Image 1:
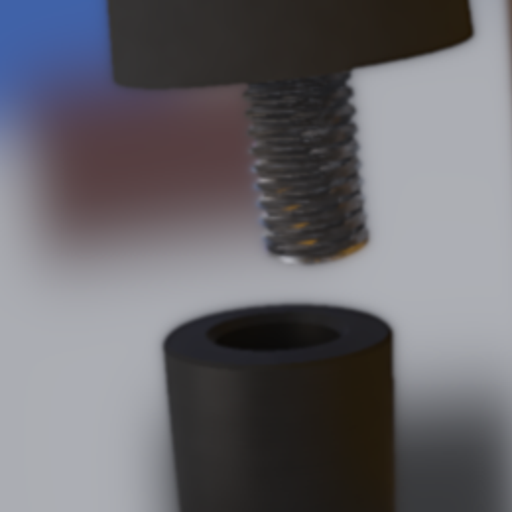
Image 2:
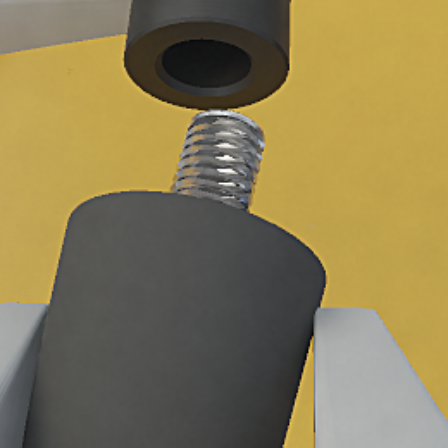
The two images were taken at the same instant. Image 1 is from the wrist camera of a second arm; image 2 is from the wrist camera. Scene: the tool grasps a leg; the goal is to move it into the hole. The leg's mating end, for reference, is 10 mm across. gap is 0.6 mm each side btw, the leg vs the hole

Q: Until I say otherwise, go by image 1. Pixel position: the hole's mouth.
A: (277,330)
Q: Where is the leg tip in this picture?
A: (317,247)
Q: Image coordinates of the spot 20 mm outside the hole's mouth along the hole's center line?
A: (269,102)
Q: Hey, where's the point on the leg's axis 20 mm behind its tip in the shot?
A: (290,24)
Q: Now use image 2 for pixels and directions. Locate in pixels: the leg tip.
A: (227,130)
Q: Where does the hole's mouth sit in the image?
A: (205,69)
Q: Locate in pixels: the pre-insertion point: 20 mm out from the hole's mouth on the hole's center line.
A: (195,216)
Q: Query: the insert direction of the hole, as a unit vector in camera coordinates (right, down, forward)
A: [-0.01, -0.91, 0.42]
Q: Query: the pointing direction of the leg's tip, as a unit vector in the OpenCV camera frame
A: [0.15, -0.86, 0.48]
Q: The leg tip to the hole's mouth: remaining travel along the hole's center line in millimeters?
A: 6.8 mm
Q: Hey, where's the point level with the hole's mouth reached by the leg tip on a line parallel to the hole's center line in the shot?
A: (230,84)
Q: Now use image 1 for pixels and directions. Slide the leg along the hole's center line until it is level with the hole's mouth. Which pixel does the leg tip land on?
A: (319,321)
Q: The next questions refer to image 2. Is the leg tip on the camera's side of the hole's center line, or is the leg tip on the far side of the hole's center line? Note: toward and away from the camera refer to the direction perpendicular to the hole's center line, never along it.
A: Far side
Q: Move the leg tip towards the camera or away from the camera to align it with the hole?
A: Towards
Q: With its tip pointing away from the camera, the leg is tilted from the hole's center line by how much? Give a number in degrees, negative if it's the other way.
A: 3
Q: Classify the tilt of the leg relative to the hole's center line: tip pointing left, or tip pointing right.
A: Right
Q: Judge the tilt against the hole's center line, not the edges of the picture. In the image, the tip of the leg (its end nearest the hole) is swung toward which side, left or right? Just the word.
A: right
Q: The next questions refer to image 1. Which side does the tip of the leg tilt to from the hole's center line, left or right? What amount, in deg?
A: Right, 6 deg
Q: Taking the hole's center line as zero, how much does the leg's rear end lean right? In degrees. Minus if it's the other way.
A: -6
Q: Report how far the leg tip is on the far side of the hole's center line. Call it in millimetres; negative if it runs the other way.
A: 2.3
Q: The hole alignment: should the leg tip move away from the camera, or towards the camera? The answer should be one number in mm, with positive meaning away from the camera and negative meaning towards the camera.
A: -2.3
